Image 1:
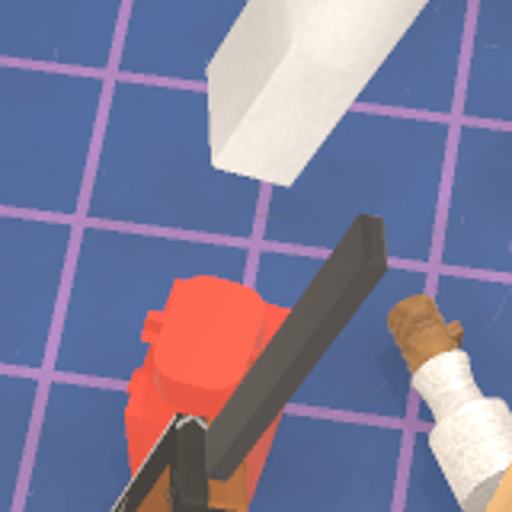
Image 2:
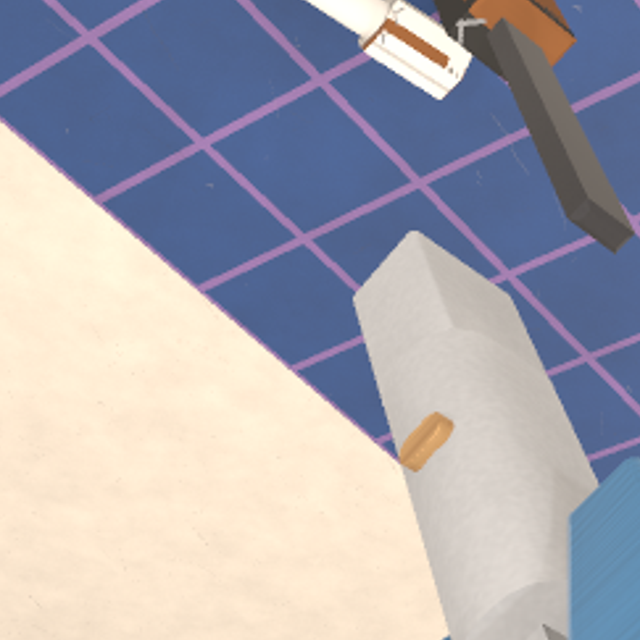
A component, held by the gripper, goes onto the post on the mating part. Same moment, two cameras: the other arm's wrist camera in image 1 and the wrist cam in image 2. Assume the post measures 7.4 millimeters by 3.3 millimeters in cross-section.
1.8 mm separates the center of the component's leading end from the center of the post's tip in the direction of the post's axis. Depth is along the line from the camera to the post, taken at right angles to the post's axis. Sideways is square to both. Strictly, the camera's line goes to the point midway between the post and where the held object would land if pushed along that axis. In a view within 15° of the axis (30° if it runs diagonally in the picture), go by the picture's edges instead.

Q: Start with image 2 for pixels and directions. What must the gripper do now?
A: Tilt the component's rear end 3° to the left, pivoting on its leading end. Shift the component 20 mm to the right. Then slide it straight on.
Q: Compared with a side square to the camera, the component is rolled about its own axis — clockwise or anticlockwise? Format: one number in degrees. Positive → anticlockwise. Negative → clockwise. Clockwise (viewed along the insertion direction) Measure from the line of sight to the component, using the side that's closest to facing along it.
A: 32
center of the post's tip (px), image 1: (376, 237)
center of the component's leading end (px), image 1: (248, 127)
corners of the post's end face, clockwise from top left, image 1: (369, 215), (381, 218), (384, 258), (372, 255)
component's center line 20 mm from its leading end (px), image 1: (325, 14)
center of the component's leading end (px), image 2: (432, 298)
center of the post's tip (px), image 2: (603, 229)
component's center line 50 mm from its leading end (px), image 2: (538, 577)
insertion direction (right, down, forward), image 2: [-0.20, -0.53, 0.83]
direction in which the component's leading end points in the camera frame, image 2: [-0.24, -0.48, 0.84]
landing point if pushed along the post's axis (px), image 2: (430, 289)
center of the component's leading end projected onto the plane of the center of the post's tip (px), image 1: (242, 136)
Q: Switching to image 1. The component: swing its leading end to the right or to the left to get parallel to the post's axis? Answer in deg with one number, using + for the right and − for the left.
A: 3
